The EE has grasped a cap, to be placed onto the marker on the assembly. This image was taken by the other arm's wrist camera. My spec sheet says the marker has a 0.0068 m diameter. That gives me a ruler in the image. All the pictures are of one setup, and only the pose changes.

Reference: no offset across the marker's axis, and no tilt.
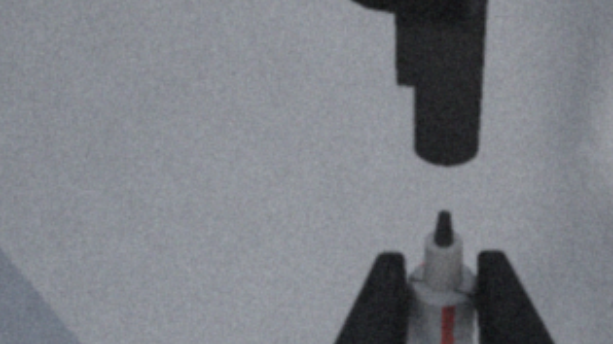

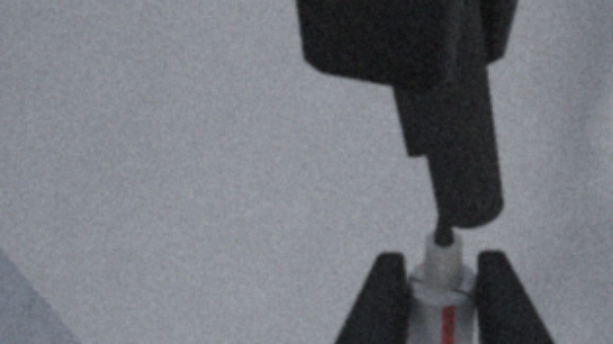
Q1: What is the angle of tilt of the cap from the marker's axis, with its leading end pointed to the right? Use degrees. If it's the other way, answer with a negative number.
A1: +10

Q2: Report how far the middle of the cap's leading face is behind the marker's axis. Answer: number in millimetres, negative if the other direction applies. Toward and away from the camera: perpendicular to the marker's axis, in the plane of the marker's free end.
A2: -8.9
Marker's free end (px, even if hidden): (444, 214)
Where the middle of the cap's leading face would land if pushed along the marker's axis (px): (468, 251)
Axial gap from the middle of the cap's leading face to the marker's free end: 8.0 mm

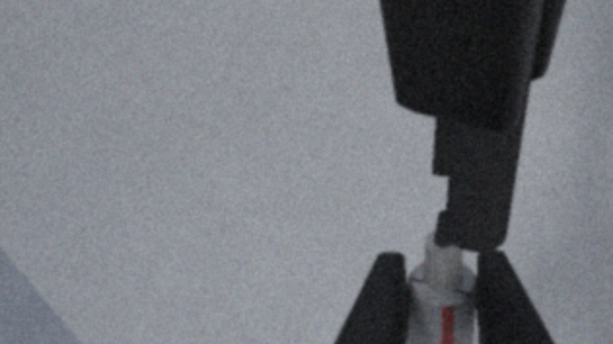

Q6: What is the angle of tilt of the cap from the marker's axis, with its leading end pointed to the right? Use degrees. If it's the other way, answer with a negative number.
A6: -3

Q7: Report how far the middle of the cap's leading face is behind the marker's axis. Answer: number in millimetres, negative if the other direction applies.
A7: -6.0
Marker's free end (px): (444, 214)
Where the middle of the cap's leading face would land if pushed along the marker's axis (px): (474, 239)
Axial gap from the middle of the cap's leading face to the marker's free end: 1.3 mm

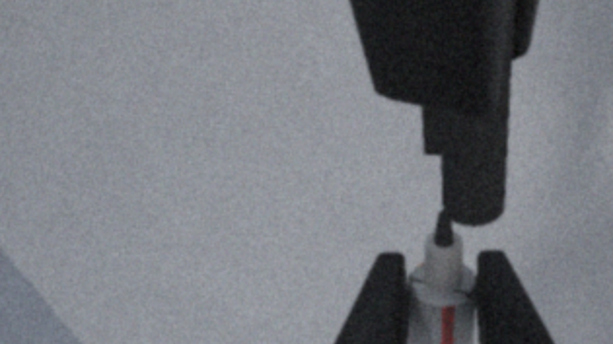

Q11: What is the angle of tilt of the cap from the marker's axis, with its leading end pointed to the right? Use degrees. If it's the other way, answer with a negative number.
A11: +2

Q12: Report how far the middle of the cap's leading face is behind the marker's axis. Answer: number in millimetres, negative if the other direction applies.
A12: -2.0
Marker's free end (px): (444, 214)
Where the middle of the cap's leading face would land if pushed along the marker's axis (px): (472, 223)
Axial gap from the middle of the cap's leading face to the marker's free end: 3.1 mm

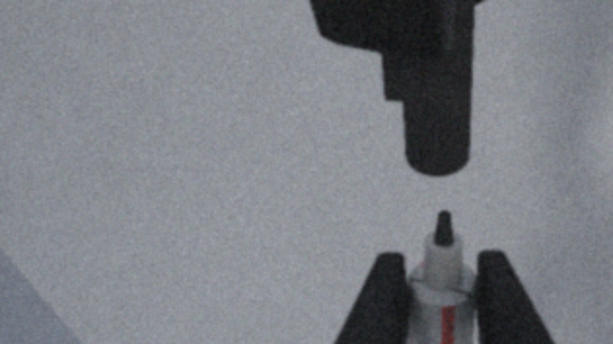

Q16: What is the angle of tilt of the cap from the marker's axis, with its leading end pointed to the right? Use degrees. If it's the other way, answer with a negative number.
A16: +1

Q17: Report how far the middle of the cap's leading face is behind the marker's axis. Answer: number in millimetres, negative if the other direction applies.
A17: -0.3
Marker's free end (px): (444, 214)
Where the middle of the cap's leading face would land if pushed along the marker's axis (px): (436, 215)
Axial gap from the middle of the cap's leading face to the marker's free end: 10.8 mm

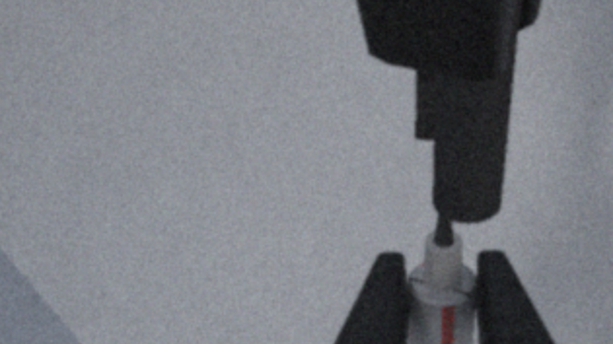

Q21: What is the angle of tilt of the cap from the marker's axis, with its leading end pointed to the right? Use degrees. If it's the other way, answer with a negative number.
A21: 0

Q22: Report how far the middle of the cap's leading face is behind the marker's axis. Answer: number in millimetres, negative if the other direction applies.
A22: -11.1
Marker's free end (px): (444, 214)
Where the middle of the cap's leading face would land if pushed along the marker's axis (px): (463, 261)
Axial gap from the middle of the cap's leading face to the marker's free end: 10.2 mm

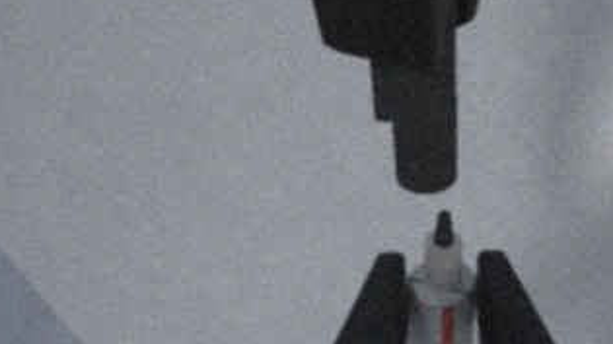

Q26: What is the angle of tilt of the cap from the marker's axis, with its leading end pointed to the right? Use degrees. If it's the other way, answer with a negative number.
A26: +2

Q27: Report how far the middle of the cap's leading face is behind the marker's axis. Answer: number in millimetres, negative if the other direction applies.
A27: +2.8
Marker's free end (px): (444, 214)
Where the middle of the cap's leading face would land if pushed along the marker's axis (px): (426, 202)
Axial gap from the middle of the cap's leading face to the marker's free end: 4.8 mm

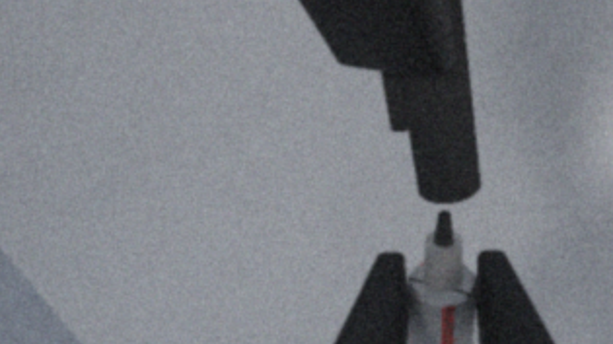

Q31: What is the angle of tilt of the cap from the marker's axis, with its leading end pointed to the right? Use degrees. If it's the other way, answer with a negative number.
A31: +8

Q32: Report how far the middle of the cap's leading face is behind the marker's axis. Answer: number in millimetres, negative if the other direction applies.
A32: -2.0
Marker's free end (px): (444, 214)
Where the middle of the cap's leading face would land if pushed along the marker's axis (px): (448, 222)
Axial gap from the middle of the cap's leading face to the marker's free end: 6.2 mm
